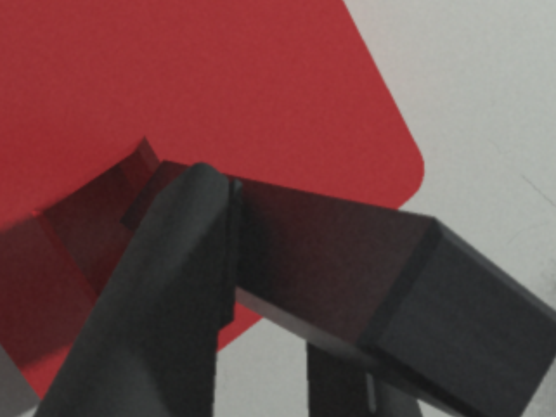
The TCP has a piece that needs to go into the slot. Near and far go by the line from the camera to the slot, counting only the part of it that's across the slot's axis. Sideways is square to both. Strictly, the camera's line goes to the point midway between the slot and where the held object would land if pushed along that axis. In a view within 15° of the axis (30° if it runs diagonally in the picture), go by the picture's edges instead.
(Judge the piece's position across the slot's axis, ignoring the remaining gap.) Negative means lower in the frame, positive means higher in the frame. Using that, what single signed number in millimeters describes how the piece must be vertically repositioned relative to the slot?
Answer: -6.8 mm
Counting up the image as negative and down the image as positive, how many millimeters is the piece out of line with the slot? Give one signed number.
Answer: -6.8 mm
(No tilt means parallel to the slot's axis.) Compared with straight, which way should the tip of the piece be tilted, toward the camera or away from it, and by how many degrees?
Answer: Toward the camera, 5°
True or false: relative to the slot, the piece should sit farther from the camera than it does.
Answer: False
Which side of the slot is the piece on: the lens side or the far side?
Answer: the far side
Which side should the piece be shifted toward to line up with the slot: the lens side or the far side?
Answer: the lens side
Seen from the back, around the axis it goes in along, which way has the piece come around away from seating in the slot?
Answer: Counterclockwise
